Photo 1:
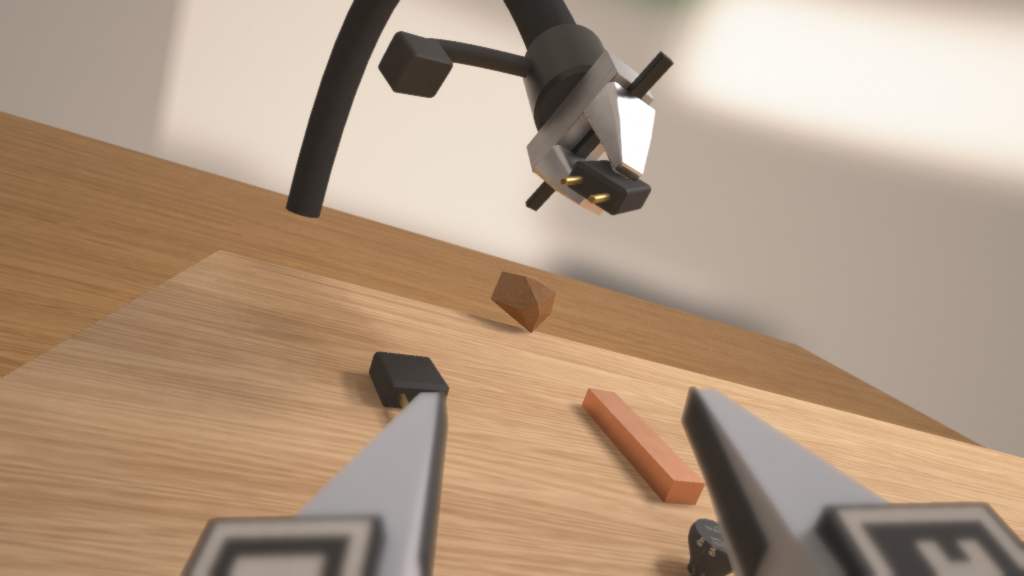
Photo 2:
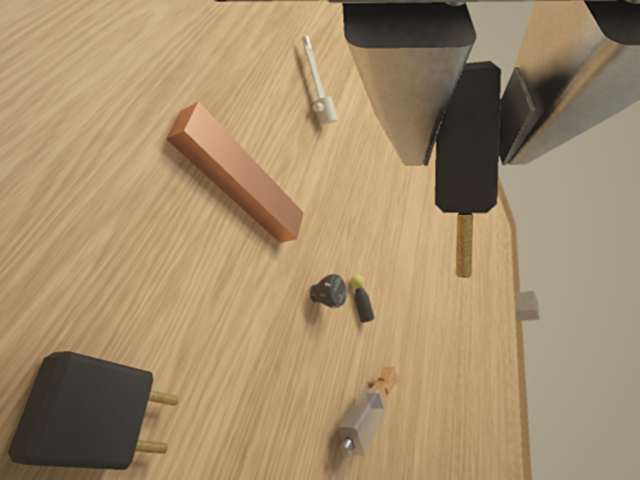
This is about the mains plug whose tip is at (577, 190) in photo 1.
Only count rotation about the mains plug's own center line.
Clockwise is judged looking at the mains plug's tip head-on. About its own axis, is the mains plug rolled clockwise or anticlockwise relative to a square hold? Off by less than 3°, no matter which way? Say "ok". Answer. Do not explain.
Anticlockwise

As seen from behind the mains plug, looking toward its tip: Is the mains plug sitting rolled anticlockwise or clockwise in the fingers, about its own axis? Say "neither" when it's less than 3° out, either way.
Clockwise
